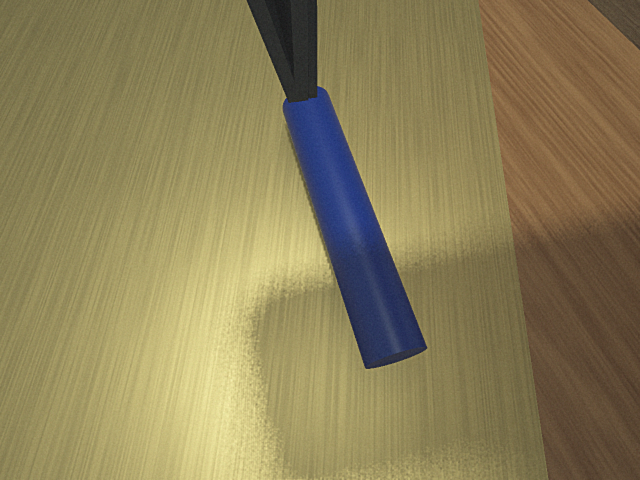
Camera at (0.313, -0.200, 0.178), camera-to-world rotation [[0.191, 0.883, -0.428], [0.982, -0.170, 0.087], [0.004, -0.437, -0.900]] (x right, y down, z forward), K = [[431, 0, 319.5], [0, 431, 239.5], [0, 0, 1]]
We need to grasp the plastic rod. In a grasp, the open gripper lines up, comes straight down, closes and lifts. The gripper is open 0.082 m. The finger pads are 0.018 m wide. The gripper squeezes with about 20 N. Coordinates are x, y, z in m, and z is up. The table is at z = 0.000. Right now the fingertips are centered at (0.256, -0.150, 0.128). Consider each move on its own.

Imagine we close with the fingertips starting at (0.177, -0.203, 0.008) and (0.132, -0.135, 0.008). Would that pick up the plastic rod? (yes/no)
no

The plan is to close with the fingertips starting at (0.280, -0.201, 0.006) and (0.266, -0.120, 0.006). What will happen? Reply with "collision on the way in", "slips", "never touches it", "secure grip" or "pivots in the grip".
secure grip

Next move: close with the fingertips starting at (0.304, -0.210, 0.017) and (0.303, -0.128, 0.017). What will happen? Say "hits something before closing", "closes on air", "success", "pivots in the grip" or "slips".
closes on air

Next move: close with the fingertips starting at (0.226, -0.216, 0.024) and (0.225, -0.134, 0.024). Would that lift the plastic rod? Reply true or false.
false

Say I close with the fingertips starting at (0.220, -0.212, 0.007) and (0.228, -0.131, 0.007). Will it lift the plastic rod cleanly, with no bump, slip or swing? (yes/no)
yes

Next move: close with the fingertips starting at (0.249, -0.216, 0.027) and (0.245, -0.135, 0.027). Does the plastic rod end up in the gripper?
No.

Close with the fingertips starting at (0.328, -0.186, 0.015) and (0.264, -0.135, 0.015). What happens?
A finger catches its edge, and pushes it aside.
